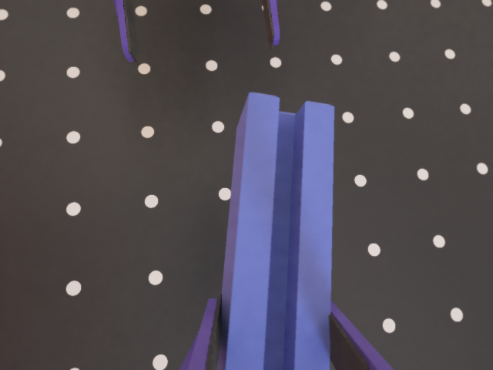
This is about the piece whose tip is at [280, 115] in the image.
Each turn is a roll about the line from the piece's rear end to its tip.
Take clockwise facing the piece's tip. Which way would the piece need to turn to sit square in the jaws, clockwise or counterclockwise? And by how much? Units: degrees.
clockwise, 8°

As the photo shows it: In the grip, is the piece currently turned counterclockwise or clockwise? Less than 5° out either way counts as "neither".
clockwise

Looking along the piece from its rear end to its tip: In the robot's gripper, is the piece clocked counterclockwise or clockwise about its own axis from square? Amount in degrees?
clockwise, 8°

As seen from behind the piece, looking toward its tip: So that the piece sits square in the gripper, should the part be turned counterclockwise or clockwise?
counterclockwise
